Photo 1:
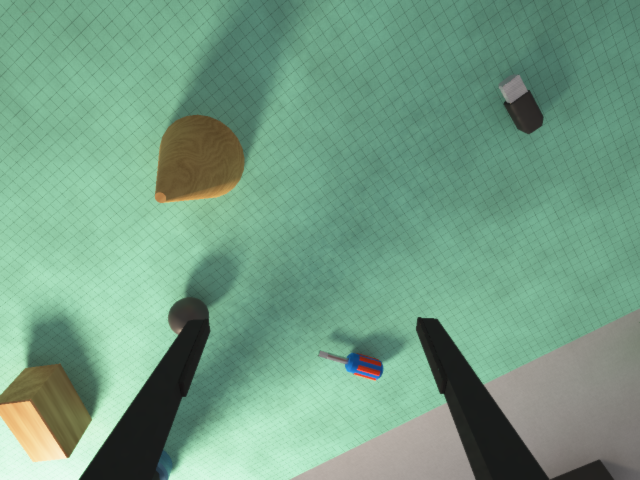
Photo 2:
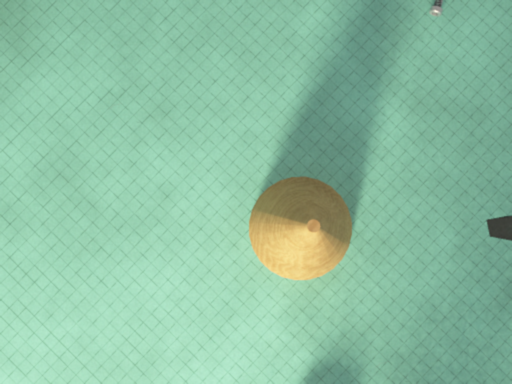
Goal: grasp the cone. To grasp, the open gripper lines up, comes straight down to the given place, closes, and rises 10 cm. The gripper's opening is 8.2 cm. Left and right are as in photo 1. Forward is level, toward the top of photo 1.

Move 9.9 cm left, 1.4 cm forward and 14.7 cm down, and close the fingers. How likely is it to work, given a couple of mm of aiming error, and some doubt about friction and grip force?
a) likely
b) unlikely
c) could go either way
a

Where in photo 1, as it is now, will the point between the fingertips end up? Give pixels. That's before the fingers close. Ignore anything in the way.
(175, 182)
